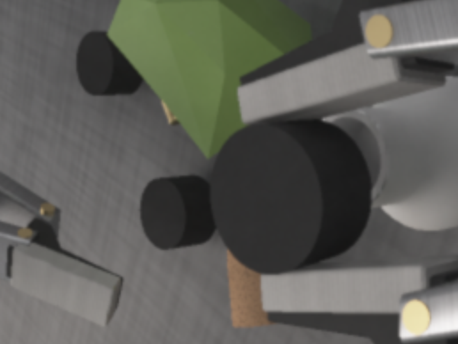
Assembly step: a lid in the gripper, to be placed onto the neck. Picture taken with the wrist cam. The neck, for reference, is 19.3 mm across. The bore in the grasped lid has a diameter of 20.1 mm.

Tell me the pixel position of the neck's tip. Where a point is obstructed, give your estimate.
(347, 159)
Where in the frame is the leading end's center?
(316, 189)
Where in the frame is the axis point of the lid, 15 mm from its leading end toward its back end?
(265, 199)
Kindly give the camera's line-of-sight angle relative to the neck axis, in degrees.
35°
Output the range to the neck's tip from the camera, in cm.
14.3 cm
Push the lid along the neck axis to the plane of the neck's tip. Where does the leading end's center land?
(355, 184)
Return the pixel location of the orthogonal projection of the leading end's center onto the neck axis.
(308, 162)
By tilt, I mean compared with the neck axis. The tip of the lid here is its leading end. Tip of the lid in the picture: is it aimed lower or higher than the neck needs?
higher
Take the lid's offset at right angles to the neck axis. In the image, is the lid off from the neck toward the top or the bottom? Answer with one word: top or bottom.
bottom
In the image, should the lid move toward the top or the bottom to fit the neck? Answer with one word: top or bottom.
top
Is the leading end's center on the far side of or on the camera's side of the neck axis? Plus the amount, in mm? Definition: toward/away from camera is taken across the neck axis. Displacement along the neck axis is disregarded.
Camera's side, 1.4 mm
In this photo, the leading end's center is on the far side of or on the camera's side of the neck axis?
Camera's side
